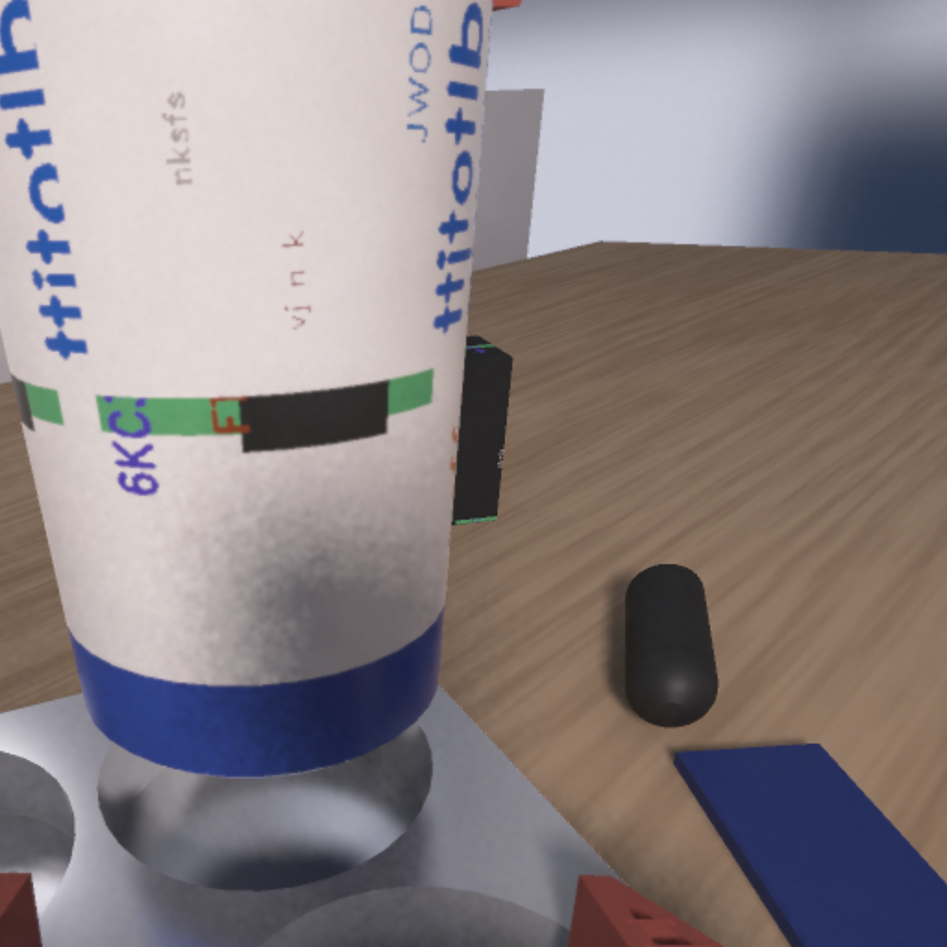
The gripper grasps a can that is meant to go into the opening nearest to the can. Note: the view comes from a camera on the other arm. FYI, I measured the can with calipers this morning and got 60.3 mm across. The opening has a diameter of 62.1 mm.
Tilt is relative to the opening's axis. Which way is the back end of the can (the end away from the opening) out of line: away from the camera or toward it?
Away from the camera
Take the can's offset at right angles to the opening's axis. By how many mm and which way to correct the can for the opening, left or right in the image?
1.2 mm left
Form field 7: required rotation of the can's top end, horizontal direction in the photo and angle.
Left, 2°
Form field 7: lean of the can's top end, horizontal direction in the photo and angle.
Right, 2°
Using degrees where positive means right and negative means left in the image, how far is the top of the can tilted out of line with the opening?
2°
